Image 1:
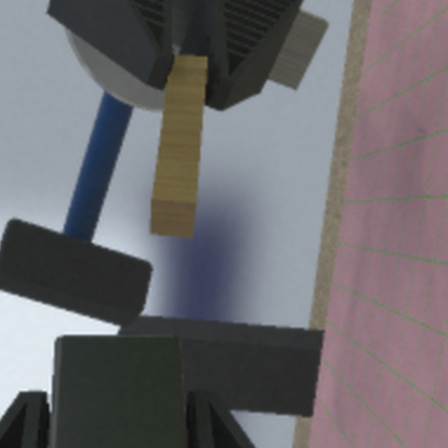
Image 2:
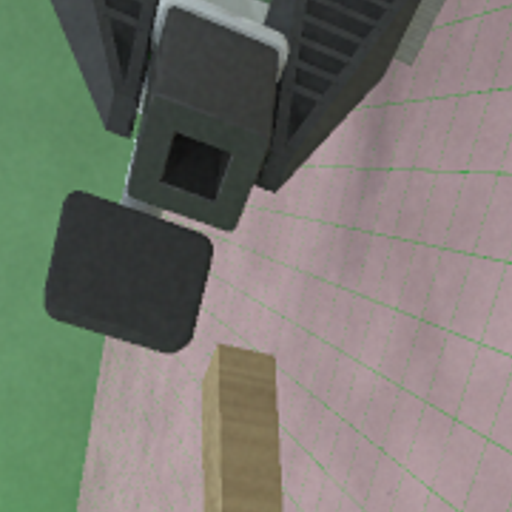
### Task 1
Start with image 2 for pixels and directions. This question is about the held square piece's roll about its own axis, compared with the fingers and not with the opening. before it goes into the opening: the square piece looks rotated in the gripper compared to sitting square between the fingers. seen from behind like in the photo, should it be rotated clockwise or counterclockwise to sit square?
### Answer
counterclockwise
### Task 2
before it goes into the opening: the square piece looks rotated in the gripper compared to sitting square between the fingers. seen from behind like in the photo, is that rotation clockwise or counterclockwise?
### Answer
clockwise
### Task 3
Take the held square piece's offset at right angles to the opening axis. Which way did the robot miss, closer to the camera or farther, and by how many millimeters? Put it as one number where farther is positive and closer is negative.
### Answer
+2 mm
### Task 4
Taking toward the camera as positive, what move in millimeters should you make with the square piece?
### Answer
2 mm
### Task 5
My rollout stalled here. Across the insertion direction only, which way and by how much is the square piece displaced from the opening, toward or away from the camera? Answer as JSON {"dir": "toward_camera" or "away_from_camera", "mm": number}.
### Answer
{"dir": "away_from_camera", "mm": 2}
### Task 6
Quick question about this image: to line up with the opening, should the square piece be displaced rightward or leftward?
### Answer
It should be displaced leftward.
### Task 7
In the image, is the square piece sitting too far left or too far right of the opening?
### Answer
Right
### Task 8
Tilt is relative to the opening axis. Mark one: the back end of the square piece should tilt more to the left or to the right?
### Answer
left
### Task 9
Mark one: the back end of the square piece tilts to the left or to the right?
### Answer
right
